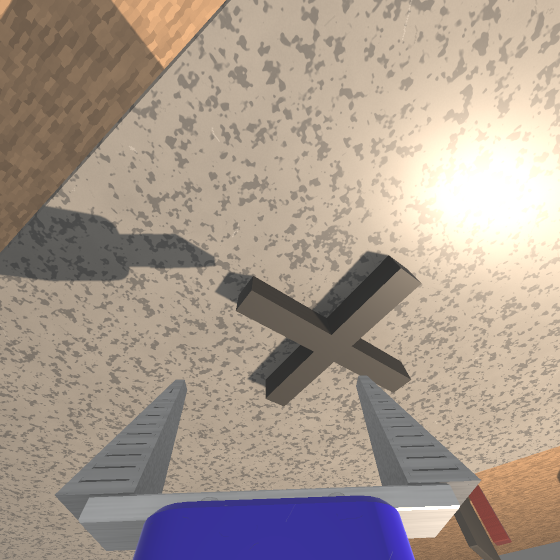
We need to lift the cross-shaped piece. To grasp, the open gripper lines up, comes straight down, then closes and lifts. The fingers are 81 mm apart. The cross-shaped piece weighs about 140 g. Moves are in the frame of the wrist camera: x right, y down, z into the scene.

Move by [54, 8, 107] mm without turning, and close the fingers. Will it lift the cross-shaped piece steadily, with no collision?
Yes

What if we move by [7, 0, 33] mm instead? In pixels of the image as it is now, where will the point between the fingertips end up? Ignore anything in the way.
[286, 361]

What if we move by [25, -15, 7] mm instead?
[322, 347]
